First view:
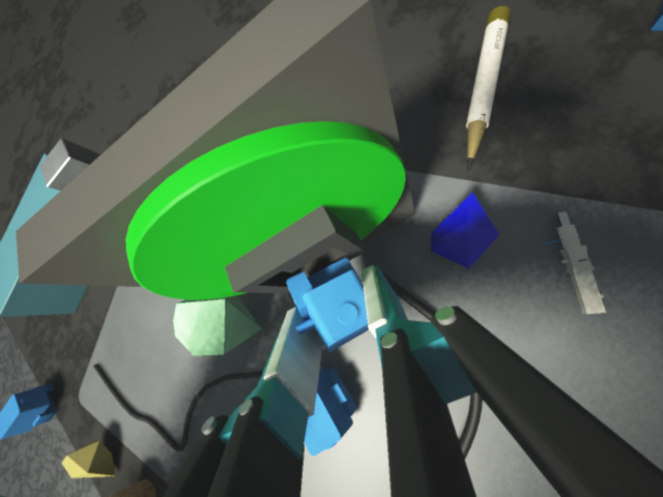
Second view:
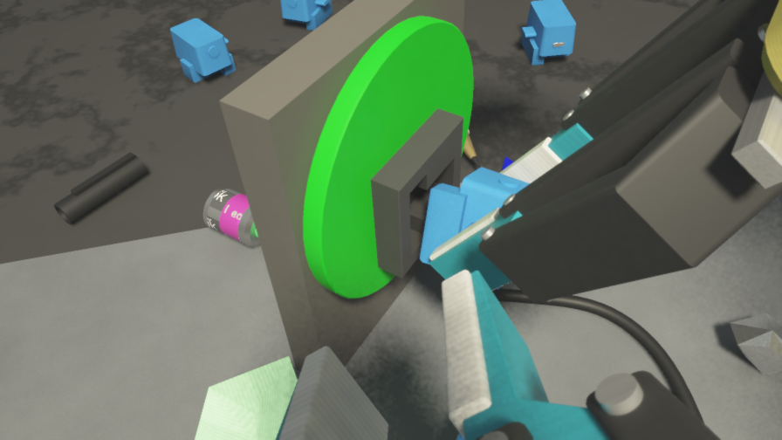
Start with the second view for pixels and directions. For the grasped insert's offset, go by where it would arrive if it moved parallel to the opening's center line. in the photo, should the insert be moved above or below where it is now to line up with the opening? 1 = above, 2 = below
1

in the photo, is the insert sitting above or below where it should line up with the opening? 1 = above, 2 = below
2

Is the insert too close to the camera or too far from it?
Too far

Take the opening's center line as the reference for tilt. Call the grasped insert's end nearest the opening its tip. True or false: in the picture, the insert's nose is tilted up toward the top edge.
False

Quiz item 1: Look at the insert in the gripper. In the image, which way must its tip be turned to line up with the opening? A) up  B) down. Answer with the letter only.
A
